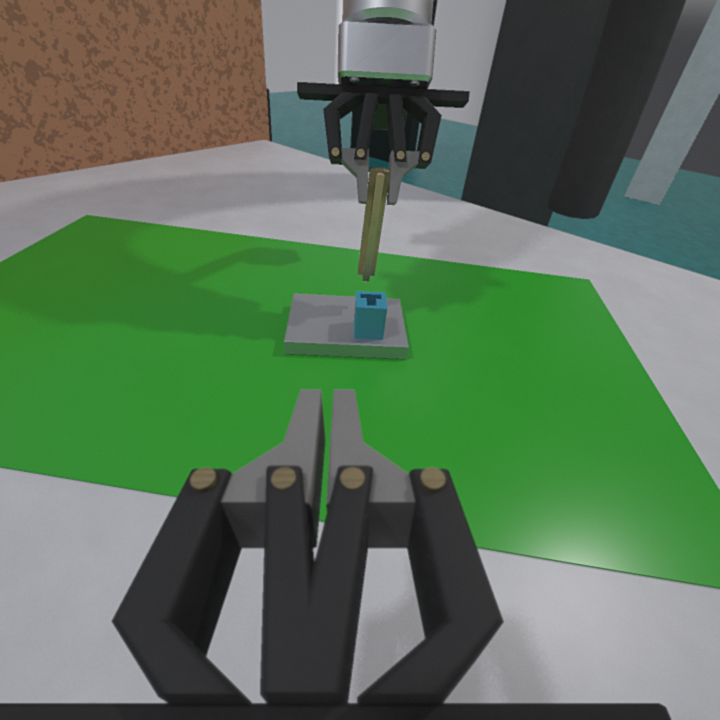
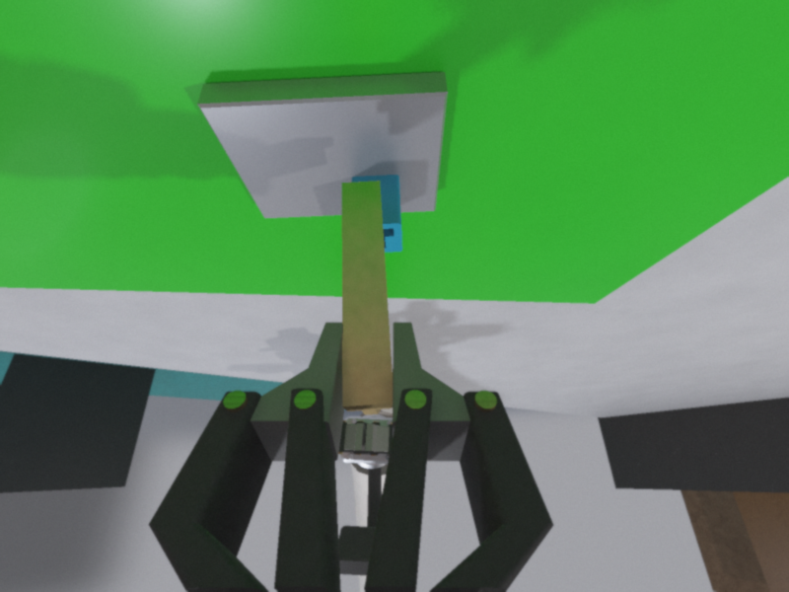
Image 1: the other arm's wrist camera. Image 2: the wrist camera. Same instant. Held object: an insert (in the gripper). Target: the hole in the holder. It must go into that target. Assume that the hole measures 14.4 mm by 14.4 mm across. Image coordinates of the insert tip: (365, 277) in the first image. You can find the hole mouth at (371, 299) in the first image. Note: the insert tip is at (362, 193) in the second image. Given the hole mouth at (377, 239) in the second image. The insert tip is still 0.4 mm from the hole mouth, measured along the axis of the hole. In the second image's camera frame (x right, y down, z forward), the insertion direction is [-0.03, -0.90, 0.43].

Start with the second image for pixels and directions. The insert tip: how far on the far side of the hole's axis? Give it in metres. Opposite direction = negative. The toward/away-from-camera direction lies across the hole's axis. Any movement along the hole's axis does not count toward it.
-0.0289

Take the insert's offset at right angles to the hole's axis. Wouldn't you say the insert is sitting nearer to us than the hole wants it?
Yes

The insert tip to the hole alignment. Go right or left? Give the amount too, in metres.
Right, 0.0058 m

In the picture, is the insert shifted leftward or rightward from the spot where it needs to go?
It's shifted leftward.

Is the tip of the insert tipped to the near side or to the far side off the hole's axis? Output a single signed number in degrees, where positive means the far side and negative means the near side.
0

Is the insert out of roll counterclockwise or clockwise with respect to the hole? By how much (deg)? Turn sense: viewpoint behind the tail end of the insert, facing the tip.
Clockwise, 2°
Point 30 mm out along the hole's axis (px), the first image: (375, 258)
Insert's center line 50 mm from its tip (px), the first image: (375, 209)
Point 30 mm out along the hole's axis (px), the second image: (377, 303)
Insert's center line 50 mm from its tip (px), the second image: (367, 326)
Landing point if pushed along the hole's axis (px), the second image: (362, 192)
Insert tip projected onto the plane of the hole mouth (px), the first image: (365, 278)

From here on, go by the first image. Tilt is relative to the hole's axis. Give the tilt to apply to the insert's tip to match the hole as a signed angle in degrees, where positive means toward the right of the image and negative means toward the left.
+2°

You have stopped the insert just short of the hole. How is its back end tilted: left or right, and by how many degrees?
Right, 2°

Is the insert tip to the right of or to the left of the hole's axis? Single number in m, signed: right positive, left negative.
-0.0054

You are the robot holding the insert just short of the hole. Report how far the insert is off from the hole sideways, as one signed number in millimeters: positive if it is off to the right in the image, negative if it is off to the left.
-5.4 mm
